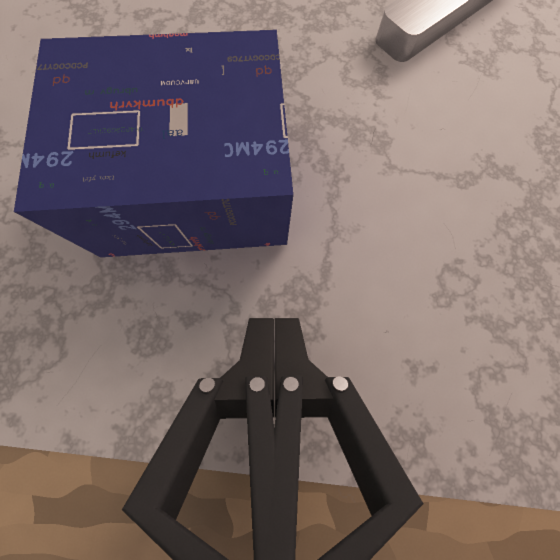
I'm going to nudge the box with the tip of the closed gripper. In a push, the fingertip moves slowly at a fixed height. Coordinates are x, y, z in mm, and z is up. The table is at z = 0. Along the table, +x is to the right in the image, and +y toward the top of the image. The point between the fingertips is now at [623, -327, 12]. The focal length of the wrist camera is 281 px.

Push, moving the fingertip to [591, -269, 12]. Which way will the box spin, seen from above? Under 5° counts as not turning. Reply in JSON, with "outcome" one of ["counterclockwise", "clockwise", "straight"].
{"outcome": "straight"}

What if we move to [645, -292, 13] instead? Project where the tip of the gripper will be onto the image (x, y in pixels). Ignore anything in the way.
[325, 246]

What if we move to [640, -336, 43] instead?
[332, 352]
